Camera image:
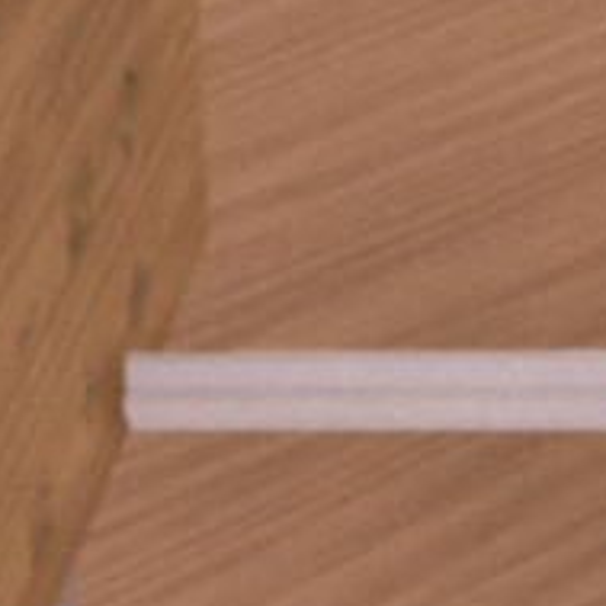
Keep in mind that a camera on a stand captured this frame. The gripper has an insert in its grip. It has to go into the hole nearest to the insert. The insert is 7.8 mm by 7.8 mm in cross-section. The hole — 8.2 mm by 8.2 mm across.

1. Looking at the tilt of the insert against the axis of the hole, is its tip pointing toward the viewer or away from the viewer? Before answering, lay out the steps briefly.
If it were straight, the insert would be seen about 77° from end-on
It's seen about 84° from end-on
Its back end leans 84 - 77 = 7° away from the viewer, so its tip points toward the viewer
=> toward

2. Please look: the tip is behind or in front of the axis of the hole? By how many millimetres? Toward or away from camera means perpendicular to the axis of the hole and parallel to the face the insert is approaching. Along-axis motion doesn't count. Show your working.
Tip at x=127, y=391, hole at x=91, y=401
Gap along the axis ≈ 3.4 mm
Pushed straight in, it lands at x=95, y=387
Its miss has a component of 2.1 px away from the viewer
Scale that way ≈ 2.22 px/mm
Offset = 2.1 / 2.22 = 0.9 mm
=> behind, 0.9 mm

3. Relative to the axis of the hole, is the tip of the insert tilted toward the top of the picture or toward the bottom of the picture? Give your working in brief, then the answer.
Tip at x=127, y=391
30 mm back along its center line: x=425, y=390
If it were straight, that would be at x=421, y=420
The difference has a component of 30.5 px toward the top of the picture
At about 10.0 px/mm, that's 30.5 / 10.0 = 3.0 mm
Its back end leans asin(3.0 / 30) = 6° that way, so its tip points toward the bottom of the picture
=> down
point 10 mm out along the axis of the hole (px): x=187, y=411
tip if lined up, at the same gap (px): x=124, y=404
